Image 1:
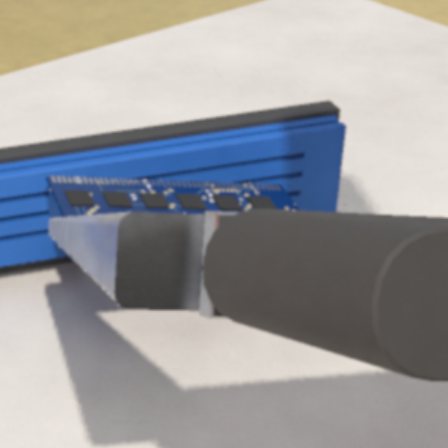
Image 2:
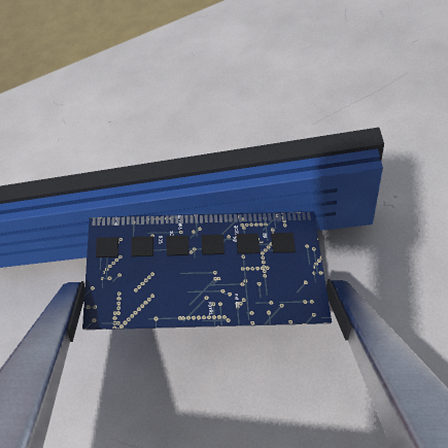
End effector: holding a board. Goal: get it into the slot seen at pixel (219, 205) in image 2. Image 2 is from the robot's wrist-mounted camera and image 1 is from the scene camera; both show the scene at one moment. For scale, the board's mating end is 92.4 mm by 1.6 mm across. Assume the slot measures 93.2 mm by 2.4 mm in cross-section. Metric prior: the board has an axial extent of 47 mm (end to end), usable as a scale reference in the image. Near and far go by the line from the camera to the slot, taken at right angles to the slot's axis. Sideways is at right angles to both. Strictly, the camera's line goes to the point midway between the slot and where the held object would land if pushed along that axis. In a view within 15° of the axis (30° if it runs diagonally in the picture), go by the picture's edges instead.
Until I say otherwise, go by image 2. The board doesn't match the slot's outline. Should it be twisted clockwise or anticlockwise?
anticlockwise

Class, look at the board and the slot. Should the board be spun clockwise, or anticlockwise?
anticlockwise

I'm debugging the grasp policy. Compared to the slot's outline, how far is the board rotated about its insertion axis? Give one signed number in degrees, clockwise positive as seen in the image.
13°

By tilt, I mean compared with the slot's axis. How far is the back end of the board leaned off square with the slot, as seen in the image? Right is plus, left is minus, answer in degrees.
2°

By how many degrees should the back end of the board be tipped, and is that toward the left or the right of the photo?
2°, toward the left.

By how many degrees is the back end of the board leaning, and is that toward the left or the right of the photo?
2°, toward the right.

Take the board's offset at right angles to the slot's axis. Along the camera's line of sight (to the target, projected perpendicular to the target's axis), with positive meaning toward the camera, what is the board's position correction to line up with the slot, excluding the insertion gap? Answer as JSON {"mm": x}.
{"mm": 1.8}

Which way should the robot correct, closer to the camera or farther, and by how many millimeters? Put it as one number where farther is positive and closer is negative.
-1.8 mm

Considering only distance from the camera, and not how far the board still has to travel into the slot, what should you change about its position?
Move it closer to the camera

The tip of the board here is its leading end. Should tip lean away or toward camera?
away

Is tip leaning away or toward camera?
toward

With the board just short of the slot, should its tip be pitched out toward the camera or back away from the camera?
Back away from the camera

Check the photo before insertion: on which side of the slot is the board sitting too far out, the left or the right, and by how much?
The left, 7.6 mm

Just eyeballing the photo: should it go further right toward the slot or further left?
It should go further right.

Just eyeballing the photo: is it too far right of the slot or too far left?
It's too far left.
